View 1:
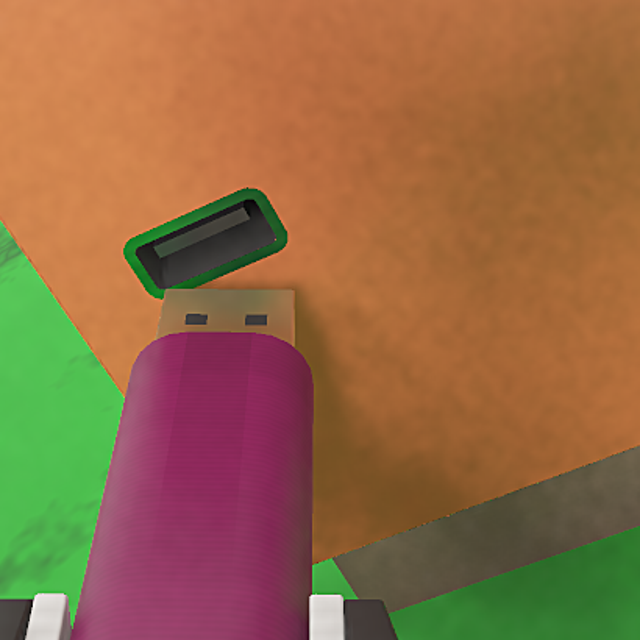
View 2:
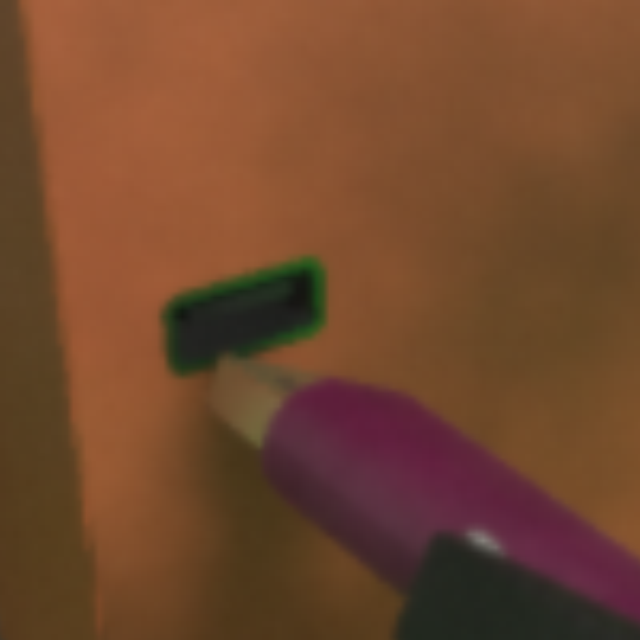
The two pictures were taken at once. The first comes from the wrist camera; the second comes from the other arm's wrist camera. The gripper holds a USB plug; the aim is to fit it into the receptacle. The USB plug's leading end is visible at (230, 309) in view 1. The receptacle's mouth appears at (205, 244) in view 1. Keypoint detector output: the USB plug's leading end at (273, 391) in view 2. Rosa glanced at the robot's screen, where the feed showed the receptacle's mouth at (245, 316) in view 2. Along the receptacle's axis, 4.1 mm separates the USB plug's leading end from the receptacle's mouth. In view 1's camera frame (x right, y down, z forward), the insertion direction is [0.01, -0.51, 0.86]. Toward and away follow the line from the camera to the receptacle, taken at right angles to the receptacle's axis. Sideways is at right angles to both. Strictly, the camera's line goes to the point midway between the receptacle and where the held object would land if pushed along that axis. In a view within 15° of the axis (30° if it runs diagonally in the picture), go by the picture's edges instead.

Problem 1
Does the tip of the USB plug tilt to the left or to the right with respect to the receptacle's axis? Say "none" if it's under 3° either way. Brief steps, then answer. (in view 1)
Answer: Tip at (230, 309)
30 mm back along its center line: (206, 517)
If it were straight, that would be at (214, 532)
The difference has a component of 9.8 px to the left
At about 13.65 px/mm, that's 9.8 / 13.65 = 0.7 mm
Its back end leans asin(0.7 / 30) = 1° that way, so its tip points to the right
Answer: none
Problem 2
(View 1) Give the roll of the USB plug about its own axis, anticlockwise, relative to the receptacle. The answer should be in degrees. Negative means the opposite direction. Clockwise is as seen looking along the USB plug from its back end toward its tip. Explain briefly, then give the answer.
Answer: Across its tip, its midline runs from (166, 308) to (295, 309)
Matched to the receptacle, that would run from (174, 333) to (288, 284)
So it's rolled about 26° clockwise
Answer: -26
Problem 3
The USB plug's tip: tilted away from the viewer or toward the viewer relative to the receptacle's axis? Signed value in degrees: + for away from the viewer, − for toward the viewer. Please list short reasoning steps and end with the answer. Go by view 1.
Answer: Tip at (230, 309)
30 mm back along its center line: (206, 517)
If it were straight, that would be at (214, 532)
The difference has a component of 14.2 px toward the viewer
At about 10.28 px/mm, that's 14.2 / 10.28 = 1.4 mm
Its back end leans asin(1.4 / 30) = 3° that way, so its tip points away from the viewer
Answer: 3
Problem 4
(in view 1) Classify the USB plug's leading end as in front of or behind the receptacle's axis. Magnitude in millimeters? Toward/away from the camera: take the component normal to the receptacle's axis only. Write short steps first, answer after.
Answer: View 1: tip at (230, 309), receptacle at (205, 244)
View 2: tip at (273, 391), receptacle at (245, 316)
Let g be the gap along the axis, d the offset away from view 1's camera, and s the offset to the right in view 1
s ≈ 2.9 mm
In view 1 it looks 5.7 mm out along the axis: 0.51 g + 0.86 d - 0.02 s = 5.7
In view 2 it looks 3.2 mm across the axis (down is positive): 0.95 d - 0.3 s = 3.2
Solving: g = 4.1 mm, d = 4.3 mm
Answer: 4.3 mm behind
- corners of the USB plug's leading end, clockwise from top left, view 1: (165, 287), (295, 288), (295, 330), (167, 329)
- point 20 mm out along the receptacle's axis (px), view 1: (191, 370)
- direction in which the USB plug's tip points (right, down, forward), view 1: [0.03, -0.47, 0.88]
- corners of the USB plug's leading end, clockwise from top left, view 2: (220, 352), (342, 377), (325, 428), (203, 405)
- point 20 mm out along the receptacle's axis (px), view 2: (362, 414)
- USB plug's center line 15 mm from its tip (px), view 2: (361, 458)
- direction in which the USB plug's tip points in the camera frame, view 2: [-0.44, -0.48, 0.76]
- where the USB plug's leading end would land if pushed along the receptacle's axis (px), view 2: (251, 371)
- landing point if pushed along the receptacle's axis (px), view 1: (232, 285)
